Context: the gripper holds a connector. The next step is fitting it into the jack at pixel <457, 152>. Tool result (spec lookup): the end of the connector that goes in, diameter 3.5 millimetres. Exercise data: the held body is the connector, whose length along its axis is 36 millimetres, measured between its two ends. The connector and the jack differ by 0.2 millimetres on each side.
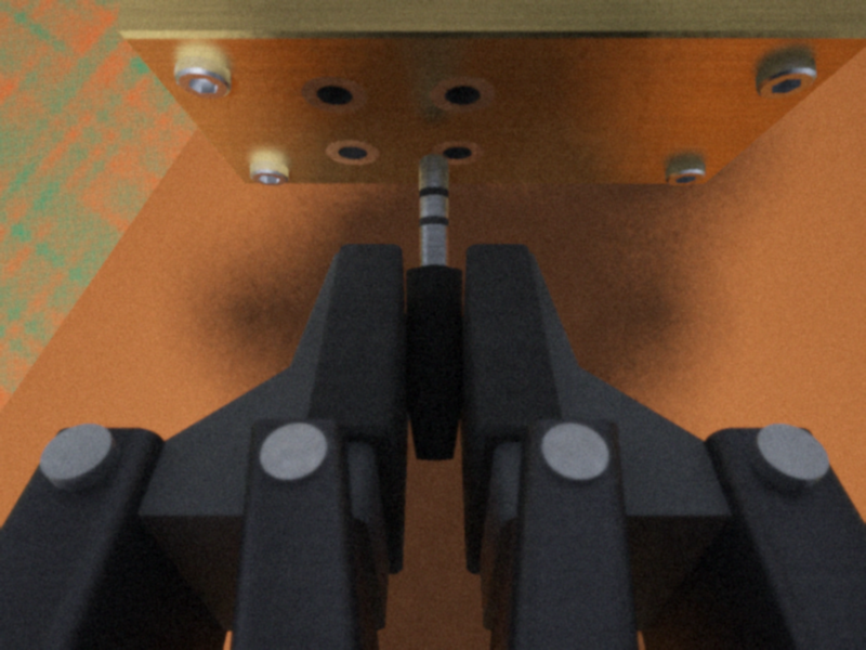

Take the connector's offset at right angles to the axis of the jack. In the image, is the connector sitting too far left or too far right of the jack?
Left
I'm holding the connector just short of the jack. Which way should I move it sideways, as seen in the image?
Right.
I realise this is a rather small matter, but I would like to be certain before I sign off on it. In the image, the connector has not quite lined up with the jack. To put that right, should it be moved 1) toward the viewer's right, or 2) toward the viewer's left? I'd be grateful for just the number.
1
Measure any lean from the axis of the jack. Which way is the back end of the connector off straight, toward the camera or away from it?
Away from the camera, by 3°.
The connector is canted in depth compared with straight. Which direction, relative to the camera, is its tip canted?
Toward the camera
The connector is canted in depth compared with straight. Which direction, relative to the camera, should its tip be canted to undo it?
Away from the camera
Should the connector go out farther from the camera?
Yes
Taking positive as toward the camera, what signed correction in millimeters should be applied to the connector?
-4 mm
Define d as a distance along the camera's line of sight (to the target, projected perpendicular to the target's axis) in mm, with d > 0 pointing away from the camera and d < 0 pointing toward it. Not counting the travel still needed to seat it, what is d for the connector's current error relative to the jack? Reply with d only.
-4
